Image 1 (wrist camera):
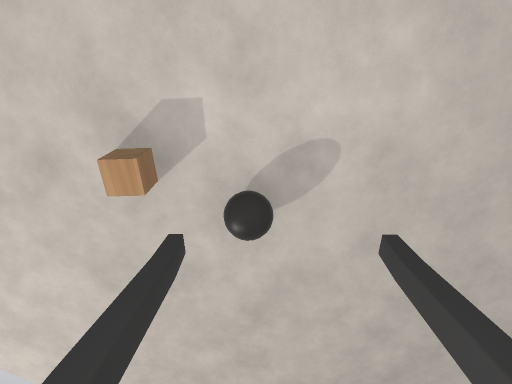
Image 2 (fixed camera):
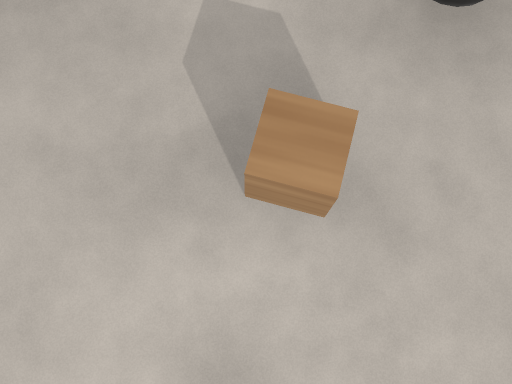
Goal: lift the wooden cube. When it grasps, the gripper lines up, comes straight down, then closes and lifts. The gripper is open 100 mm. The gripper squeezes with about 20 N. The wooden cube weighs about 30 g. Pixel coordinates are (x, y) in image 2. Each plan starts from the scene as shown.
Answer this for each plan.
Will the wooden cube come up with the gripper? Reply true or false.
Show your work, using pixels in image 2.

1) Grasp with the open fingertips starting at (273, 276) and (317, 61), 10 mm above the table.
Way in: clear.
The fingers overlap it by 27 mm from their tips.
Width at the pads: 36 mm
Once gripped, the pads press on it head-on.
Weight: about 30 g
Center of mass: (298, 156), 1 mm horizontally from the middle of where it's gripped
The pads can hold that.
Answer: true

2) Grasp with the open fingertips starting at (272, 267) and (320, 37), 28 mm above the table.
Way in: clear.
The fingers overlap it by 8 mm from their tips.
Width at the pads: 36 mm
Once gripped, the pads press on it head-on.
Weight: about 30 g
Center of mass: (298, 156), 1 mm horizontally from the middle of where it's gripped
The pads can hold that.
Answer: true

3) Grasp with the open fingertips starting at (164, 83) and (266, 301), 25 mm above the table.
Way in: clear.
Between the pads: nothing. They close 6 mm to the side of it.
Answer: false
